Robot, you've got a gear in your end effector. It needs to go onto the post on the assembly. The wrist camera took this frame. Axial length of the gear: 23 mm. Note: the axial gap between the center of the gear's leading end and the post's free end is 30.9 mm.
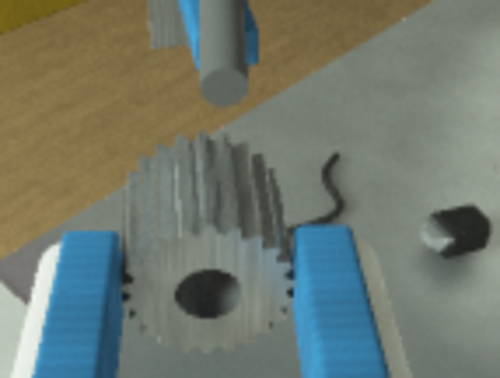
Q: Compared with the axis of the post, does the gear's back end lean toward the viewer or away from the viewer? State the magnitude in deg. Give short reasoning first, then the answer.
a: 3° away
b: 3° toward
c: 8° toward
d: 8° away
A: Leading end at (201, 198)
20 mm back along its center line: (207, 279)
If it were straight, that would be at (202, 292)
The difference has a component of 11.6 px toward the viewer
At about 4.04 px/mm, that's 11.6 / 4.04 = 2.9 mm
Its back end leans asin(2.9 / 20) = 8° that way, so its leading end points away from the viewer
Final answer: c

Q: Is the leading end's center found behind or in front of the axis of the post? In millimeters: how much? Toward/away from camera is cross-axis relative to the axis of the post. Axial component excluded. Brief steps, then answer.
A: Leading end at (201, 198), post at (224, 88)
Gap along the axis ≈ 30.9 mm
Pushed straight on, it lands at (199, 79)
Its miss has a component of 9.2 px toward the viewer
Scale that way ≈ 4.23 px/mm
Offset = 9.2 / 4.23 = 2.2 mm
Final answer: in front, 2.2 mm

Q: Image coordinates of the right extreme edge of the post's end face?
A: (248, 87)

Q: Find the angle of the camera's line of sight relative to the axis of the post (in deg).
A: 39°

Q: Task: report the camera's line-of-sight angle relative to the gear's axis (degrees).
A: 38°

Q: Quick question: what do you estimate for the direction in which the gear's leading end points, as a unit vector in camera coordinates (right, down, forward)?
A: [-0.03, -0.71, 0.70]

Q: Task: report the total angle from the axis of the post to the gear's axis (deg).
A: 9°
